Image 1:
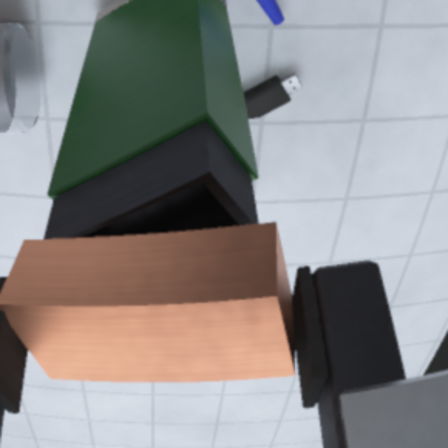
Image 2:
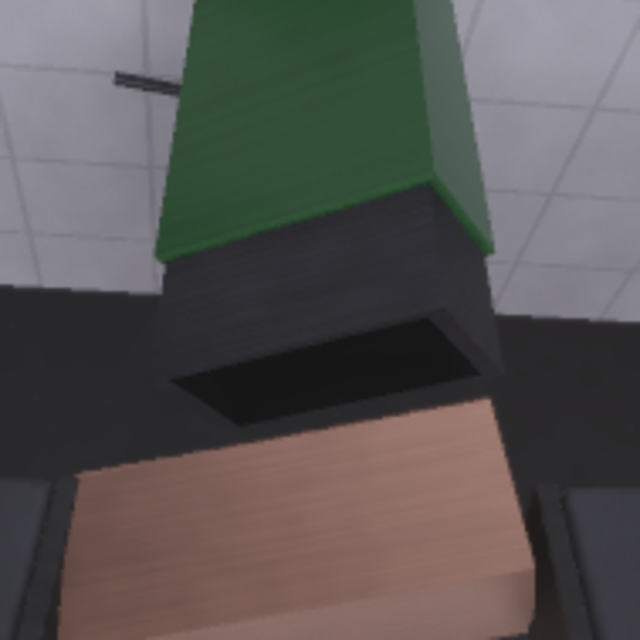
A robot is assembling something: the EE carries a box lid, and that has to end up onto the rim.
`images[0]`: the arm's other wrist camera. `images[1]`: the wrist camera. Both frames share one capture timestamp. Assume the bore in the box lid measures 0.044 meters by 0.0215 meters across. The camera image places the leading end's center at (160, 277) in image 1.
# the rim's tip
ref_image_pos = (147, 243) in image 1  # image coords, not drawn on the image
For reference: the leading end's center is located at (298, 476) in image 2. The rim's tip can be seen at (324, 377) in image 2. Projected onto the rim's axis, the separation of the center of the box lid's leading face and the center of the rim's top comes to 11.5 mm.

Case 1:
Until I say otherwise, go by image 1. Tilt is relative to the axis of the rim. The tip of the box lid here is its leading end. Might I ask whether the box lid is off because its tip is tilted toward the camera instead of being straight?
Yes
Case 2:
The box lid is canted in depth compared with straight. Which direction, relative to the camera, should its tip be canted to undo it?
Away from the camera
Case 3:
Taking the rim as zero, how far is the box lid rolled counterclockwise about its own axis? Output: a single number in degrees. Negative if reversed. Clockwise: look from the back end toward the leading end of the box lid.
-19
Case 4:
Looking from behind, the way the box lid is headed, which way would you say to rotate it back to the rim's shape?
Counterclockwise.
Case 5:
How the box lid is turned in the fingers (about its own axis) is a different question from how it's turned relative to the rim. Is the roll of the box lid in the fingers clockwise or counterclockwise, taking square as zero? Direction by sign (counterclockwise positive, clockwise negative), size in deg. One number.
10
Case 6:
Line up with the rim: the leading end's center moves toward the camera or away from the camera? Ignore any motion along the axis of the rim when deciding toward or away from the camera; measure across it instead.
Away
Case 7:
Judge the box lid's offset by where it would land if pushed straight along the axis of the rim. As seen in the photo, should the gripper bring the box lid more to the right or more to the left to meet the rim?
It should bring it more to the left.
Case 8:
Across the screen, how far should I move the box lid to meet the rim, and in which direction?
3 mm to the left
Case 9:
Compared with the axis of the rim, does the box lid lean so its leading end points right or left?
Right
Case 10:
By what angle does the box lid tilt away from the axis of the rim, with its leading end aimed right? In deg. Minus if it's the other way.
7
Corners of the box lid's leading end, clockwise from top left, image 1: (24, 238), (276, 220), (294, 305), (69, 316)
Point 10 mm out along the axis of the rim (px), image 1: (145, 278)
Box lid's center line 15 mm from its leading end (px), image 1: (148, 339)
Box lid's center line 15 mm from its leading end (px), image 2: (312, 621)
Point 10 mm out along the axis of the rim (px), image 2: (324, 458)
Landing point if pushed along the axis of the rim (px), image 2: (300, 382)
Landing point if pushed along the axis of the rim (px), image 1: (162, 237)
